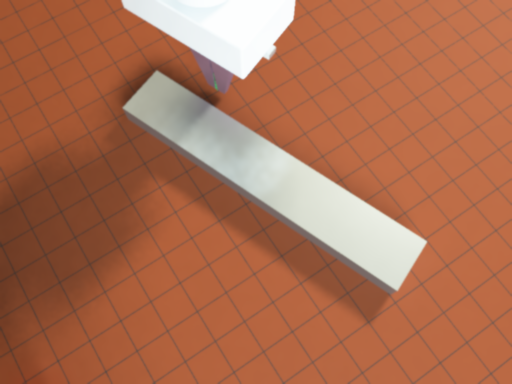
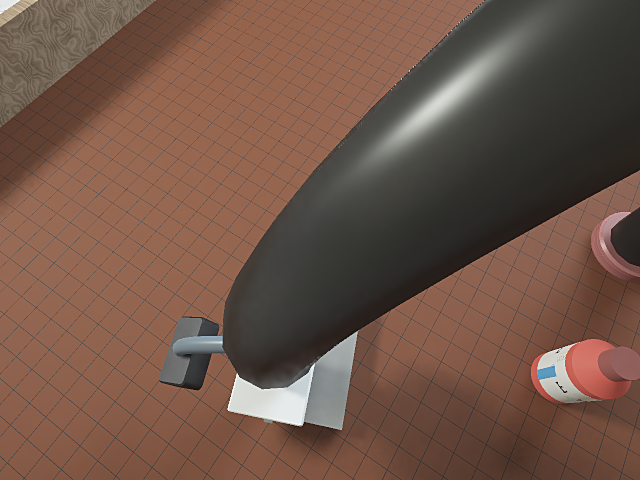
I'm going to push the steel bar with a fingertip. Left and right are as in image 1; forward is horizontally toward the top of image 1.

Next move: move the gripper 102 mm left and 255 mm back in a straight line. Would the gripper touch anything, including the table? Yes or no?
Yes
